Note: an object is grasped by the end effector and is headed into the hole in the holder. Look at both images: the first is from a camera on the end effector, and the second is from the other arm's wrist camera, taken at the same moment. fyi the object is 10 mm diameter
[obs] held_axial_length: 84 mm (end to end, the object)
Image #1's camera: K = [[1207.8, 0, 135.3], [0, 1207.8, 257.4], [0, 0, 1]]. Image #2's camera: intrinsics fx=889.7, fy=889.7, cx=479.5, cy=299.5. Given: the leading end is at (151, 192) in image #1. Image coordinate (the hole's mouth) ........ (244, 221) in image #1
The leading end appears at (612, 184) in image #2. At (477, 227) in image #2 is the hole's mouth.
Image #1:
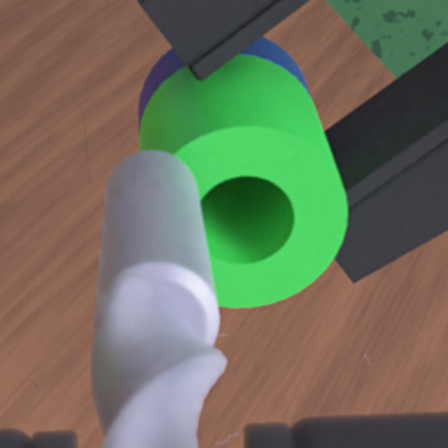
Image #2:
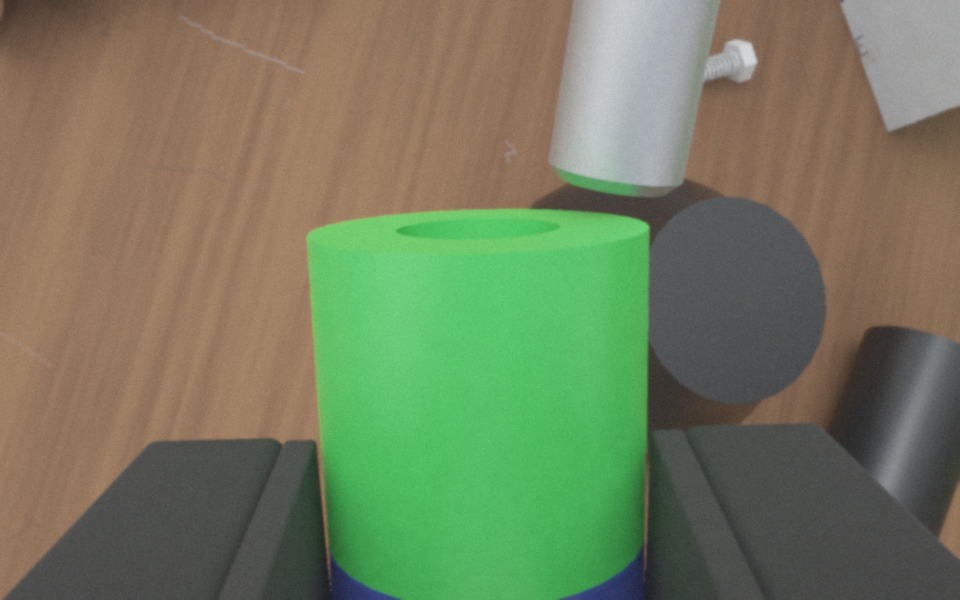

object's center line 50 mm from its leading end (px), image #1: (159, 393)
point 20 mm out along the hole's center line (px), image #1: (262, 318)
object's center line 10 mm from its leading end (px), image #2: (637, 46)
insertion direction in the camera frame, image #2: [0.03, 0.98, 0.21]
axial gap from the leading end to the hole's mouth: 2 mm
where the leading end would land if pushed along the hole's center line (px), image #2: (612, 214)
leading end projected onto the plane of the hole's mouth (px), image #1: (150, 183)

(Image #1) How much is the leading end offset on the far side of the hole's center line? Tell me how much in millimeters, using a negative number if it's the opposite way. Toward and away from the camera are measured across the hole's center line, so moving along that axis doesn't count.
-6

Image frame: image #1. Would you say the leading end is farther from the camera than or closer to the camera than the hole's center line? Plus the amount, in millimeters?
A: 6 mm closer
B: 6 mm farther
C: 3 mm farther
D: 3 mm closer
A

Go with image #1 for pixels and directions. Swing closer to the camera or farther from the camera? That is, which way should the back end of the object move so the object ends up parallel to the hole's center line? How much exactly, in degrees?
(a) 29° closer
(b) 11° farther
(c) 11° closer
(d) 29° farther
b

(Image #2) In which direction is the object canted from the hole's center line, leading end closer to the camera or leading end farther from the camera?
farther

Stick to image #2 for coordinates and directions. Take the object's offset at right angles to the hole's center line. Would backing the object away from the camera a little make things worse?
Yes

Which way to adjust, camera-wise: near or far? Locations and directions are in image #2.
Near.
